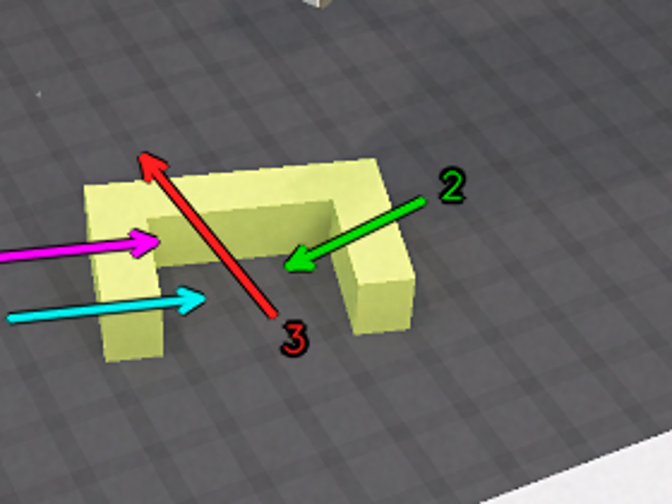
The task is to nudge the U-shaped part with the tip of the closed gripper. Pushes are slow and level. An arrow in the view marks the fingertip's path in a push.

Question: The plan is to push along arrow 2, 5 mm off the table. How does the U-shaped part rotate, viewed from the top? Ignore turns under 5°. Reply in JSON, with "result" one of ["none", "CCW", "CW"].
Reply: {"result": "CW"}
